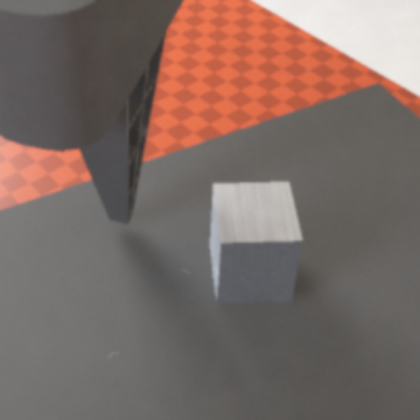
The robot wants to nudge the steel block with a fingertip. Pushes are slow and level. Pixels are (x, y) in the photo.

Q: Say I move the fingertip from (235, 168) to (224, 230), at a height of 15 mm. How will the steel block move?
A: It slides, and turns counterclockwise by about 25° (seen from above).
